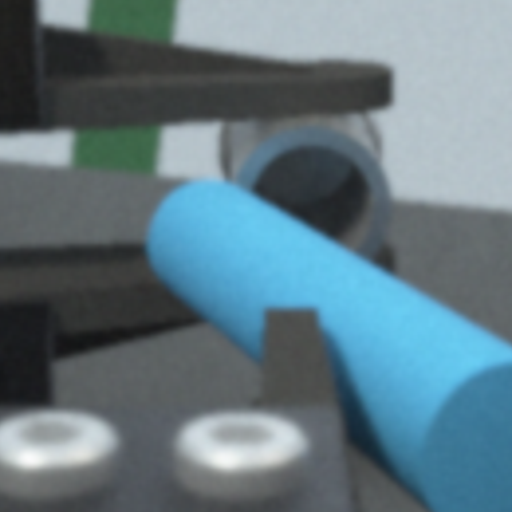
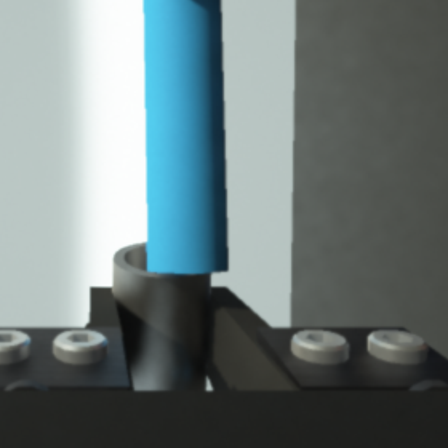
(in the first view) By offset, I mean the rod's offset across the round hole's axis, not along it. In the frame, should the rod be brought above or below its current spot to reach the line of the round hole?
Above
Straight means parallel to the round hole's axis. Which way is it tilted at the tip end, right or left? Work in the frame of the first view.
left
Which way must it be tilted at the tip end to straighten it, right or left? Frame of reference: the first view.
right
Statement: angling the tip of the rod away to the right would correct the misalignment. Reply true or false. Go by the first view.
true
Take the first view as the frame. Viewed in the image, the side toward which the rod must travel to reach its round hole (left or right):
Right
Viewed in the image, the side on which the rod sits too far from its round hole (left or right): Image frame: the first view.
Left
